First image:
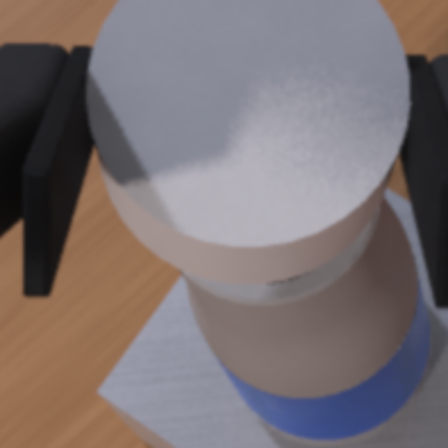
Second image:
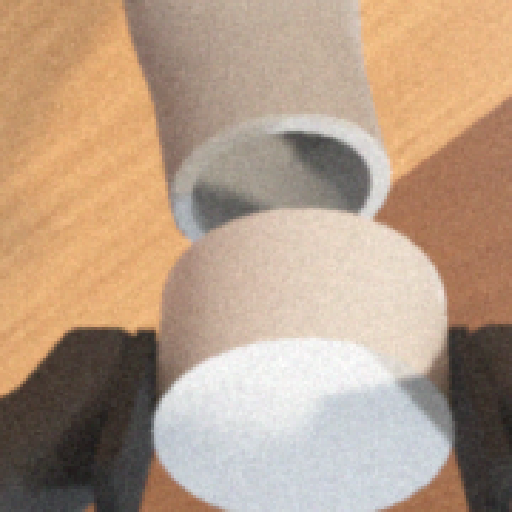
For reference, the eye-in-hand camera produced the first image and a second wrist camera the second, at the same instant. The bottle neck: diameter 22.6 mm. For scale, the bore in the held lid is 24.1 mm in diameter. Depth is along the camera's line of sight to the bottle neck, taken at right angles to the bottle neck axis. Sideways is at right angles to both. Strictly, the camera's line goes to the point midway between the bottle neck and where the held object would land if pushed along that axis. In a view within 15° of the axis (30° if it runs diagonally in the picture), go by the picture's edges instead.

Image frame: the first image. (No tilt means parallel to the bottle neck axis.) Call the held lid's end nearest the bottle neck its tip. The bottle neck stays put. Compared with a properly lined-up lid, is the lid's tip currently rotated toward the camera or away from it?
The tip is rotated 8° away from the camera.
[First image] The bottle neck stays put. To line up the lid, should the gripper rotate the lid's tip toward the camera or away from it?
Rotate the tip 8° toward the camera.
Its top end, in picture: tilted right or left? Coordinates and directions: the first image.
right
